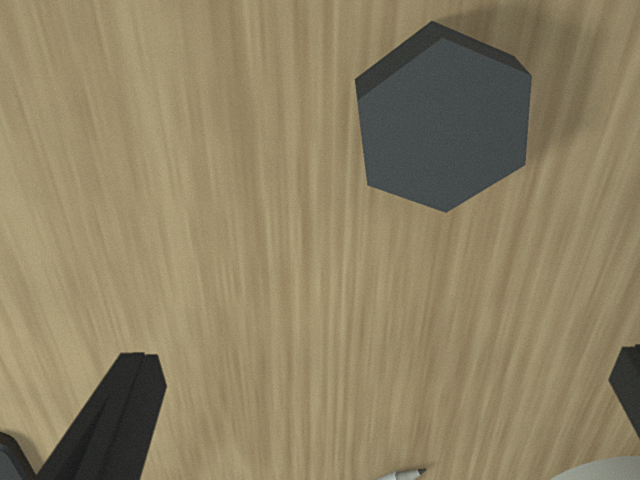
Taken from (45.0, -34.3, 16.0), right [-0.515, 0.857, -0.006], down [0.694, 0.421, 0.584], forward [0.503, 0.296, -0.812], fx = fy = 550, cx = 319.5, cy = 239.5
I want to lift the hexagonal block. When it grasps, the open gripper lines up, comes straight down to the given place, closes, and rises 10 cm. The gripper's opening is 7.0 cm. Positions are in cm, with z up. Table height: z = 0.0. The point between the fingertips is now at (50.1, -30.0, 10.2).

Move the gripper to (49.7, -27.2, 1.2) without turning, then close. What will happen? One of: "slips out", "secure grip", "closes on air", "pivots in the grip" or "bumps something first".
secure grip
